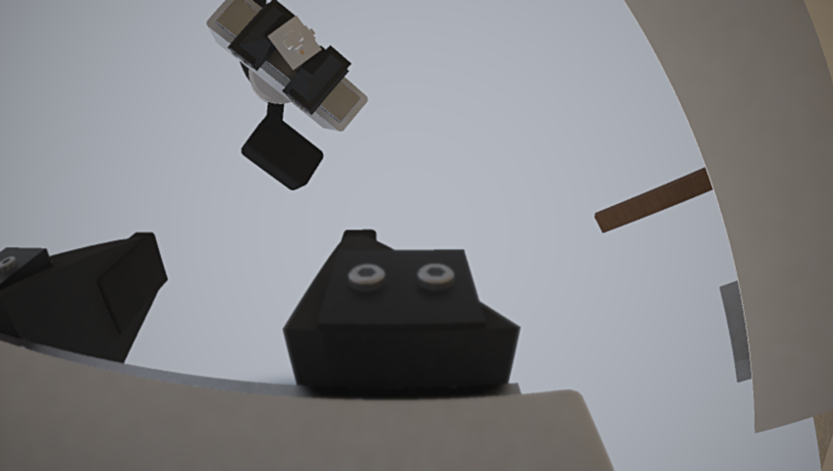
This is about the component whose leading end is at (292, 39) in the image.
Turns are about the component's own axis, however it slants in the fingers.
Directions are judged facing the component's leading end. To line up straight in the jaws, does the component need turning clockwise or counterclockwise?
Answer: counterclockwise
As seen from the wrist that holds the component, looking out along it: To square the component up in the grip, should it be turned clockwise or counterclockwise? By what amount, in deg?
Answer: clockwise, 13.0°
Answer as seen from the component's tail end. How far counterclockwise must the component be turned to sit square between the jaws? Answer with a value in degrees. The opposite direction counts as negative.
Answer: -13.0
